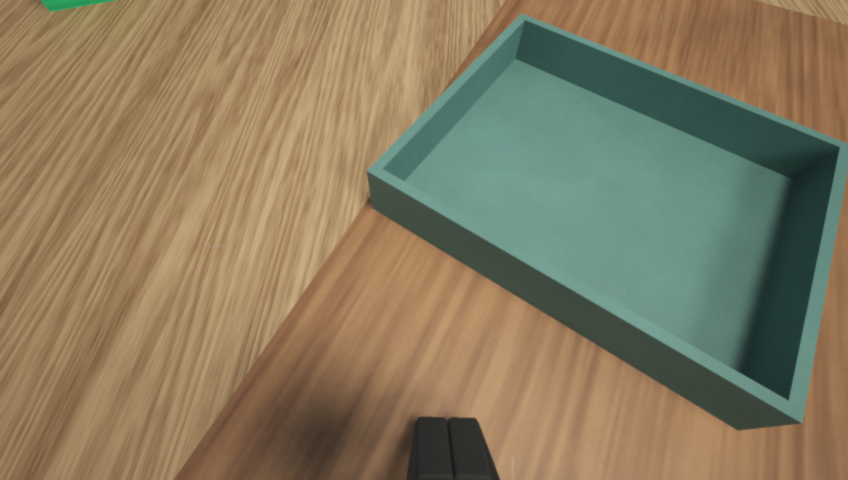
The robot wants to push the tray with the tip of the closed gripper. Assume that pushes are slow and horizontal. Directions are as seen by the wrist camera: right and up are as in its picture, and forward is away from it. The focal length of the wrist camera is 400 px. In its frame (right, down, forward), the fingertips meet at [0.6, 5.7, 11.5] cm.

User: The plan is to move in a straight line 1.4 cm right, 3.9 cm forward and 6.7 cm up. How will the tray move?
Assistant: It slides, and turns clockwise by about 15° (seen from above).

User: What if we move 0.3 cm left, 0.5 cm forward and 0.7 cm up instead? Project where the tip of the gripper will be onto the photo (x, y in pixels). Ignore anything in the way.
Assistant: [436, 408]
